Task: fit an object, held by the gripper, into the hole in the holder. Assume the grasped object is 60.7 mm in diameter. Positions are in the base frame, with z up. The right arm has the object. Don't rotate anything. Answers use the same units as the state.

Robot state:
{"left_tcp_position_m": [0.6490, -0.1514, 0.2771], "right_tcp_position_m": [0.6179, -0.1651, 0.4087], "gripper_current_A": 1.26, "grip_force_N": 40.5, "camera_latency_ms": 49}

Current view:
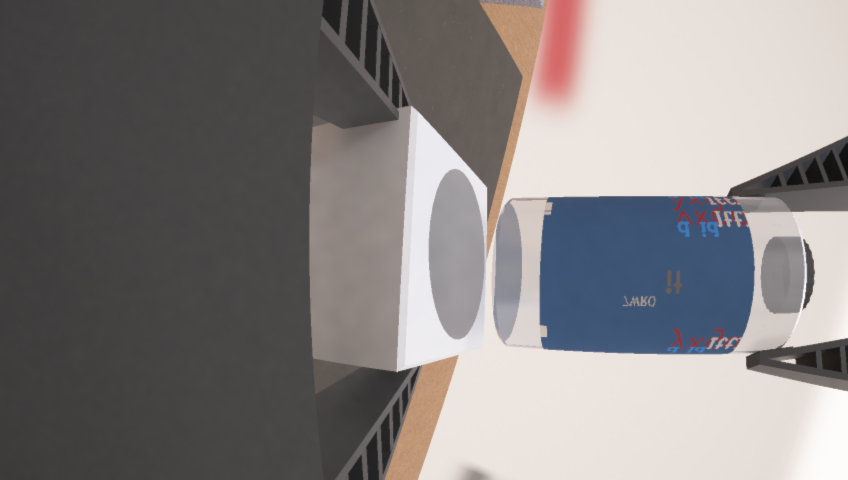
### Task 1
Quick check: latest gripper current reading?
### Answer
1.26 A
